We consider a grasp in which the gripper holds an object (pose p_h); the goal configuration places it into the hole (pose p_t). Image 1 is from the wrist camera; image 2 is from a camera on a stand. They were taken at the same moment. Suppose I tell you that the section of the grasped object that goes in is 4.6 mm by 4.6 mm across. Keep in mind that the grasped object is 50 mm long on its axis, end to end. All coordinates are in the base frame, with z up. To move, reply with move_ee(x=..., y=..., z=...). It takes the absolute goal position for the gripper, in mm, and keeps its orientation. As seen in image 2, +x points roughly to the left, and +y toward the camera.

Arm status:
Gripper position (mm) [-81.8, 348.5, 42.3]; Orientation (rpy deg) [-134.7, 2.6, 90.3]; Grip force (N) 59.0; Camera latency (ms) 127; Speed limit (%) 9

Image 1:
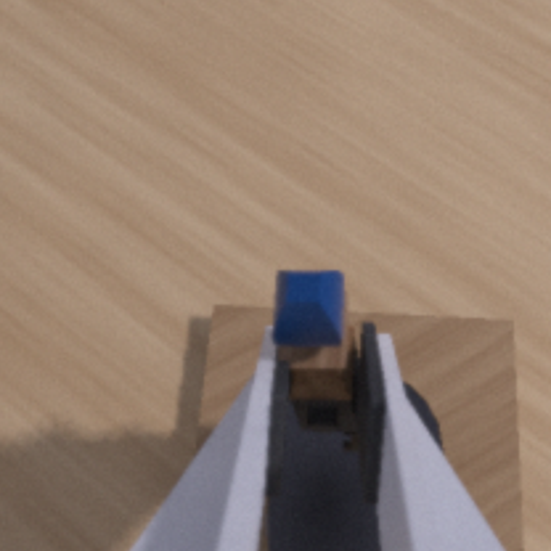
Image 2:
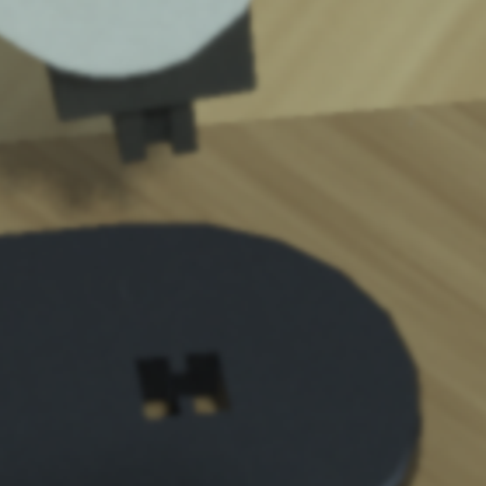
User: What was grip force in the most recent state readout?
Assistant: 59.0 N

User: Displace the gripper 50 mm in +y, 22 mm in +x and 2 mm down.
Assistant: move_ee(x=-59.8, y=398.5, z=40.3)

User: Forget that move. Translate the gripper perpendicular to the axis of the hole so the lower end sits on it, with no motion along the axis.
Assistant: move_ee(x=-83.0, y=353.1, z=42.3)
